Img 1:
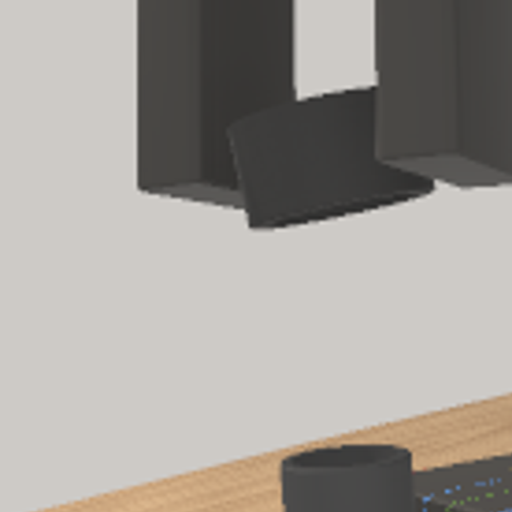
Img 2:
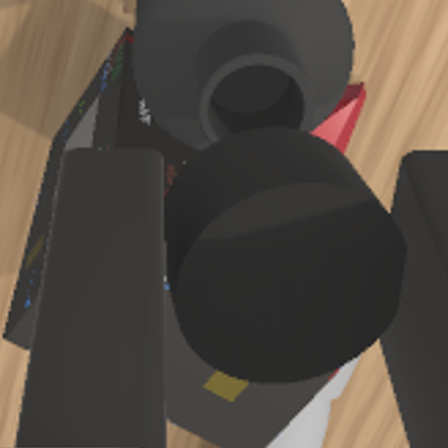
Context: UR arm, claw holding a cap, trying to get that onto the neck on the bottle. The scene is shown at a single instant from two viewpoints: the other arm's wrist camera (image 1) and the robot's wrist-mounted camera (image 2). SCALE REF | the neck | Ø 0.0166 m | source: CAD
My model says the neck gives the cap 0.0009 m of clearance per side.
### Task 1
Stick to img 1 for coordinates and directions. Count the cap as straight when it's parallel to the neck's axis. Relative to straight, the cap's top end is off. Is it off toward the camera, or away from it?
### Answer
away
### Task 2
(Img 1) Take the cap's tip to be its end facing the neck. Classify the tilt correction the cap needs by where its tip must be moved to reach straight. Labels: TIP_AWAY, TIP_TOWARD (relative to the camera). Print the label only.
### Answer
TIP_AWAY
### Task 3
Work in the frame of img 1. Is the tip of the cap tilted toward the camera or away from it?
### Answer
toward
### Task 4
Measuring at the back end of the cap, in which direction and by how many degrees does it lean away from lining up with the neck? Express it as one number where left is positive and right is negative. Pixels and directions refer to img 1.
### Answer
+7°
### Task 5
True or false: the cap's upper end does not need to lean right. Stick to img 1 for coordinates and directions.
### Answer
false
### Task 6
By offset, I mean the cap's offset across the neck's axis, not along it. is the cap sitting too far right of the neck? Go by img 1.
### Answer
yes
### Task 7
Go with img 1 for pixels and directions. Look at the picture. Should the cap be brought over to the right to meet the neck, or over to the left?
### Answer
left
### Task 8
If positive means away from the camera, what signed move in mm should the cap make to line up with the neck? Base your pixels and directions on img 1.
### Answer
+1.3 mm
